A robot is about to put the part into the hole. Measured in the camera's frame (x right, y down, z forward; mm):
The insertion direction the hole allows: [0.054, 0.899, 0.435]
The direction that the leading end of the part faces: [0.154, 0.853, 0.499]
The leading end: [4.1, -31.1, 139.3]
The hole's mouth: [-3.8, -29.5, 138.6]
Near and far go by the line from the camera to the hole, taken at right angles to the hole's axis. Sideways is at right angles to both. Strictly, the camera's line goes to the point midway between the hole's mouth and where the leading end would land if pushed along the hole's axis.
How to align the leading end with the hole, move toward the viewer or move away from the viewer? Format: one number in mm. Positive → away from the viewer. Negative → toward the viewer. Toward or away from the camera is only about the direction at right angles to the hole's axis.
-1.3
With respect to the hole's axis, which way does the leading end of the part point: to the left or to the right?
right
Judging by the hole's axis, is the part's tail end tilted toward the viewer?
yes
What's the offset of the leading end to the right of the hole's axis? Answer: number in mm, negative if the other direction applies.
7.9
